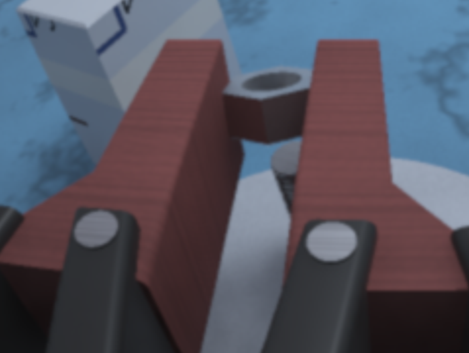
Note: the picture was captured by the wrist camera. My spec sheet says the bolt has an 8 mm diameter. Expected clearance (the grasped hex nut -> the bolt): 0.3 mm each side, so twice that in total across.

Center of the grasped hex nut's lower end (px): (278, 126)
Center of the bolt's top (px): (293, 157)
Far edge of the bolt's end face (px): (288, 141)
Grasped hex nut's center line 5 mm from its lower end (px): (273, 93)
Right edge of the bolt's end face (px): (317, 149)
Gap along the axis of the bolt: 0.91 cm
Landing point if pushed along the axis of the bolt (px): (292, 169)
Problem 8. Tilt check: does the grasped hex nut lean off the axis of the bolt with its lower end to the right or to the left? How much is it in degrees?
9° left
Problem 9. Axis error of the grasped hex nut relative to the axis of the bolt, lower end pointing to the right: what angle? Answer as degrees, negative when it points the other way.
-9
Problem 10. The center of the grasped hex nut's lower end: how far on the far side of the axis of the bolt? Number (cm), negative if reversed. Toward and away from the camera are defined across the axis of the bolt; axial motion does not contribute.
-0.26
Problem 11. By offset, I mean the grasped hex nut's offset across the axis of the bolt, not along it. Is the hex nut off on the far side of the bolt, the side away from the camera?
No
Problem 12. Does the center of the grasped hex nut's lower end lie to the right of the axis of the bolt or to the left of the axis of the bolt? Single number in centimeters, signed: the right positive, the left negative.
-0.08
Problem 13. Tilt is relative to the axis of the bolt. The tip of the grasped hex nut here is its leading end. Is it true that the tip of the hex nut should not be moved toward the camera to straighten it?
Yes
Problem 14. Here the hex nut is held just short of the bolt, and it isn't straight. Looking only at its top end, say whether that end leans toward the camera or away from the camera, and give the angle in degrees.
Away from the camera, 19°
